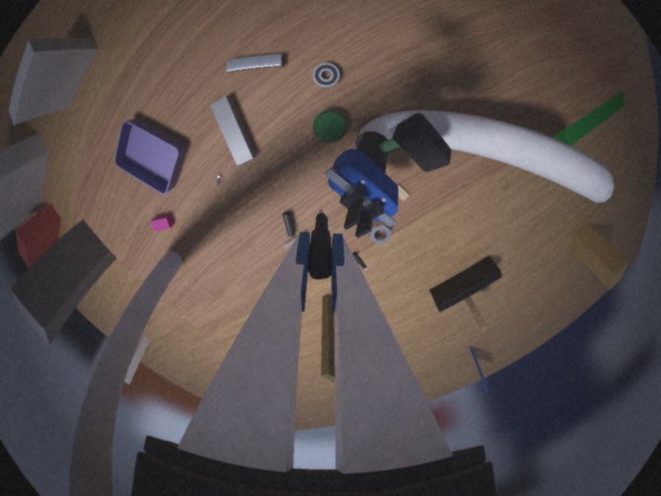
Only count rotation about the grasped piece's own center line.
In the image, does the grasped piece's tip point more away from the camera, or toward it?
Away
